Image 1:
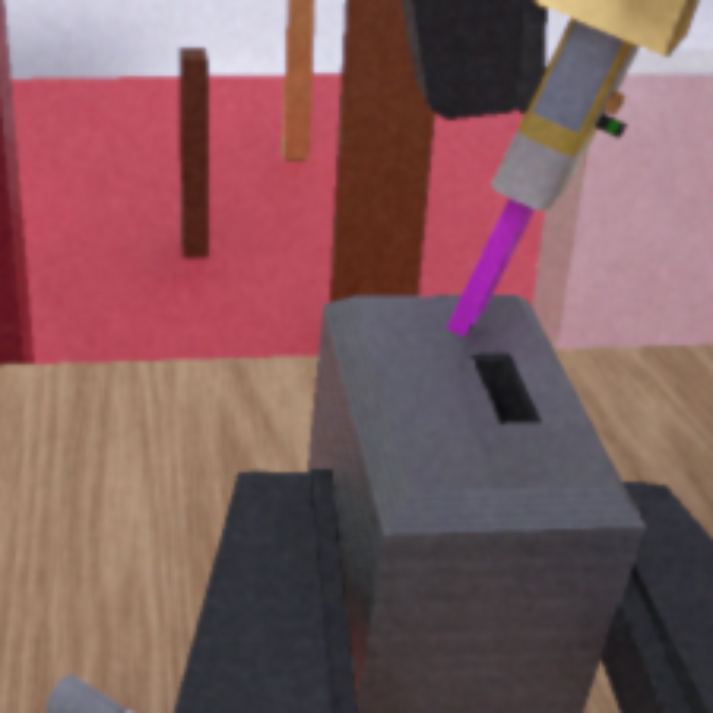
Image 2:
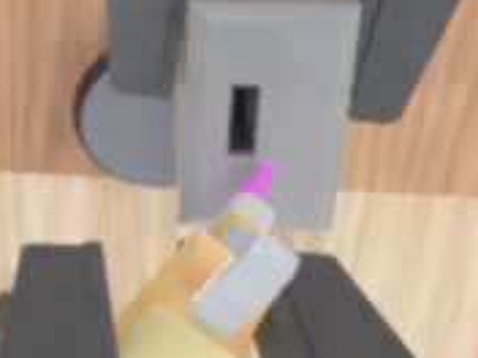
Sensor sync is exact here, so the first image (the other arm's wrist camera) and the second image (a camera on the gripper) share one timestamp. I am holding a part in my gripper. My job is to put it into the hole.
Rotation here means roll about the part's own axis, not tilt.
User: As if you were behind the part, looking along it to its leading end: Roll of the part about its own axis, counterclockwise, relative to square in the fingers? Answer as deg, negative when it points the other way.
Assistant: -26

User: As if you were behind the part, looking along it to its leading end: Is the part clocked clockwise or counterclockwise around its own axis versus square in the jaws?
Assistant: Clockwise
